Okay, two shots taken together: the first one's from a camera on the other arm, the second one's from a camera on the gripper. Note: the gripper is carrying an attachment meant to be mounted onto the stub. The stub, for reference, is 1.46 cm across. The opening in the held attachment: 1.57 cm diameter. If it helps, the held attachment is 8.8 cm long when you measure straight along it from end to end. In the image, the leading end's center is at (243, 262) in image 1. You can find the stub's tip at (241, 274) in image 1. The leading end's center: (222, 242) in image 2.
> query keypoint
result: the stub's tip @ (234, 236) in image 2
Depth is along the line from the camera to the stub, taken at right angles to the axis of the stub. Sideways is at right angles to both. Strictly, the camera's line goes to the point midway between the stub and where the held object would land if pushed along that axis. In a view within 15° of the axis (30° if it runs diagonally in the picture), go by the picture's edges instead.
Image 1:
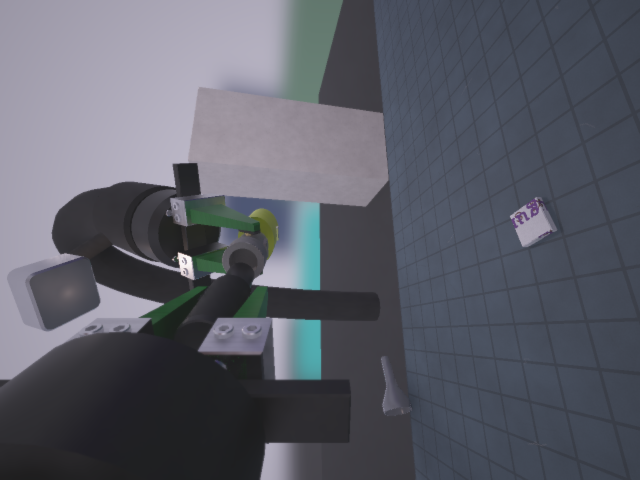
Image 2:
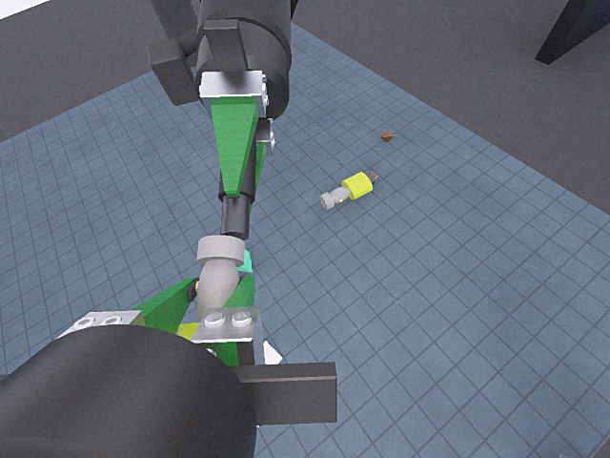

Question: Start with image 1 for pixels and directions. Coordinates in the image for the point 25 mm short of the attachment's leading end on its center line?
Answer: (251, 248)
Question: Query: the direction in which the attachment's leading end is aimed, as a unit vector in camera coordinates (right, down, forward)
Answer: [0.03, 0.28, -0.96]
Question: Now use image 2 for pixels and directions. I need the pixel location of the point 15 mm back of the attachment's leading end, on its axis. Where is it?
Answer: (220, 270)
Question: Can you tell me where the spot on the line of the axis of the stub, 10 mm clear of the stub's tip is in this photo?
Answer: (233, 255)
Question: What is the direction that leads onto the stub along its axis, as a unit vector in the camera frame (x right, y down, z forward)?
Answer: [-0.04, -0.93, 0.37]
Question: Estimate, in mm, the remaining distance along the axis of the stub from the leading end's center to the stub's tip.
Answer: 2.6 mm
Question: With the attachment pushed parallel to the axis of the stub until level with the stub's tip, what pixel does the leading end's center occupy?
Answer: (222, 238)
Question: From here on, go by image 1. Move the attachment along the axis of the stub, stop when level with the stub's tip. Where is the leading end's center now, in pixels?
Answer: (242, 263)
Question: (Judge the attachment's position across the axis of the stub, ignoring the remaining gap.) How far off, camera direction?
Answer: 6.1 mm too close to the camera.
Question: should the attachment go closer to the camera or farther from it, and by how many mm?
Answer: farther from the camera, 6.1 mm
